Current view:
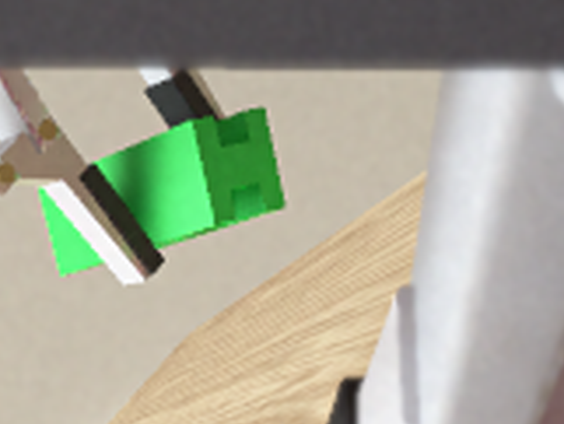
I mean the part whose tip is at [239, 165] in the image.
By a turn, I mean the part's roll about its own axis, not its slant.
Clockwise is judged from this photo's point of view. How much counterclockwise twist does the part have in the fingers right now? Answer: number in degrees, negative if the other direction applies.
-29

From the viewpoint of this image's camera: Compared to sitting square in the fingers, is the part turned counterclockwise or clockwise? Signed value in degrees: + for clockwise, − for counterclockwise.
+29
